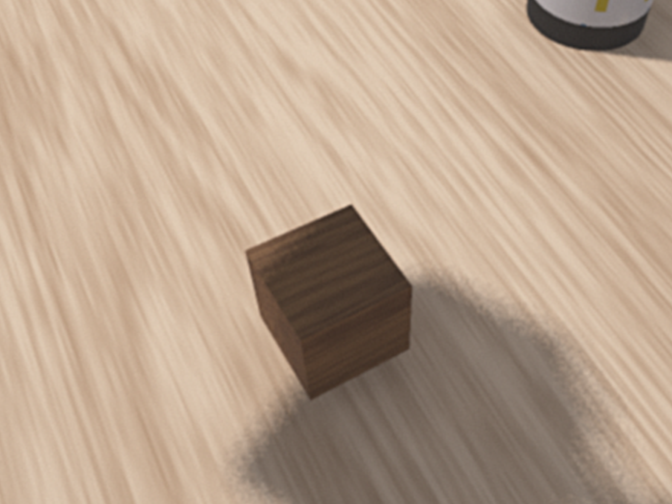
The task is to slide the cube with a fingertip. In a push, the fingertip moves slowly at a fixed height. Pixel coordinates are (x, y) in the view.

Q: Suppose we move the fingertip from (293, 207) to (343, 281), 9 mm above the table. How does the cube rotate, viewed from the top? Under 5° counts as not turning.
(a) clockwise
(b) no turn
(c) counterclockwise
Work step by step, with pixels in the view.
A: In the view, it goes mostly down.
The center of mass is at (331, 302). Projected to the push's height, it's at (332, 319).
The push's line passes right of the center of mass.
Pushing down, right of the center of mass, turns it clockwise.
Answer: a
